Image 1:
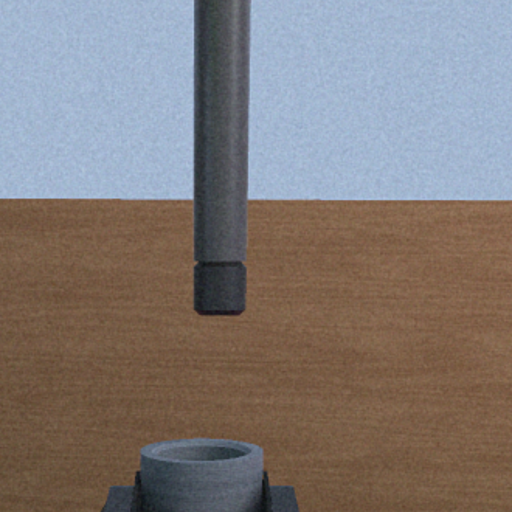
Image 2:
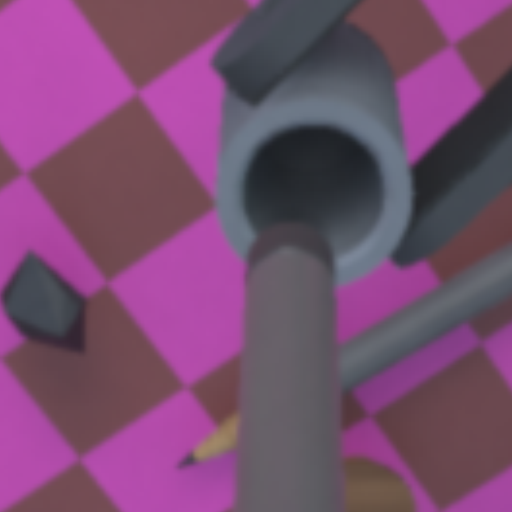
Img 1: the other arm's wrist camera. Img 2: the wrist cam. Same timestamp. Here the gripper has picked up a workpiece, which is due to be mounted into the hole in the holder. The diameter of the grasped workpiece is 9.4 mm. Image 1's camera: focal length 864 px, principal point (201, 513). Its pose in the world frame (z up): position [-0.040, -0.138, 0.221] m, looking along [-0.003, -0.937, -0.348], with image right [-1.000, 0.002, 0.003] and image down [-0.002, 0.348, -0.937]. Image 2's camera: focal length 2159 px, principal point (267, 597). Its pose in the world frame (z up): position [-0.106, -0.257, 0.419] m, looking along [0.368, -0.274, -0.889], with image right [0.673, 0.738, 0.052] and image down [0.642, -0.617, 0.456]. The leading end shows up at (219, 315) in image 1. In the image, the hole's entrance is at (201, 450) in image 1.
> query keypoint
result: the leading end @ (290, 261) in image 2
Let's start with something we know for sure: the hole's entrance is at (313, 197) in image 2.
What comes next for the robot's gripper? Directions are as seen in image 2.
Move the workpiece 2.8 mm right. Then slide it straight in.
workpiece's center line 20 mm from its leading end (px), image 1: (220, 196)
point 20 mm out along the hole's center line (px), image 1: (201, 340)
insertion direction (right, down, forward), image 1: [0.00, 0.96, 0.27]
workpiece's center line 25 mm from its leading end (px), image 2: (289, 359)
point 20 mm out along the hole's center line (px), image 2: (316, 262)
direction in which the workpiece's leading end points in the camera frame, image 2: [0.01, -0.51, 0.86]
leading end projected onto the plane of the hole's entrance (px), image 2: (289, 181)
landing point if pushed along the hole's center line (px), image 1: (219, 449)
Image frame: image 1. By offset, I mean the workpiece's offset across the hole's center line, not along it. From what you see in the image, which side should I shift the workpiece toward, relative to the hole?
The left
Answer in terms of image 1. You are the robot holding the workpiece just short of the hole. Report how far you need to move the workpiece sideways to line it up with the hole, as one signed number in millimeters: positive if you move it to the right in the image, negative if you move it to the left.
-3.2 mm
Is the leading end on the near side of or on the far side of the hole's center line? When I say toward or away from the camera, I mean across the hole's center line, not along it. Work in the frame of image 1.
far side
